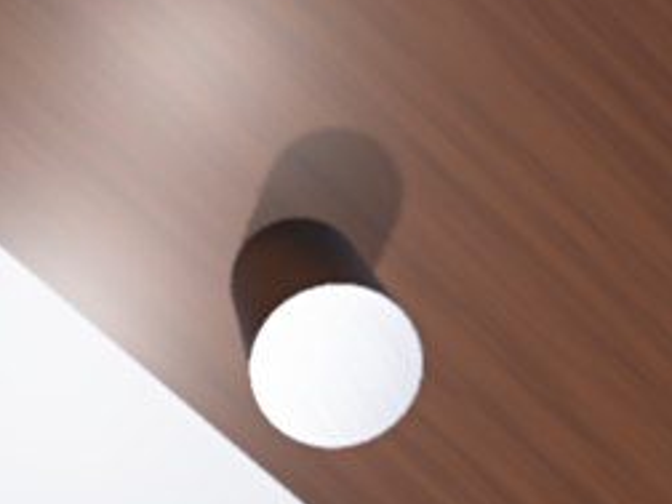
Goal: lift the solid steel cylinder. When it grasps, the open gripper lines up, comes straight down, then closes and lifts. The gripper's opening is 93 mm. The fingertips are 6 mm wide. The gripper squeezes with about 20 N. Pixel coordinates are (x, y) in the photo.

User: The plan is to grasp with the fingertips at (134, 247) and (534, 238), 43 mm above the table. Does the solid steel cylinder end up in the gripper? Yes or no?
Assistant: No
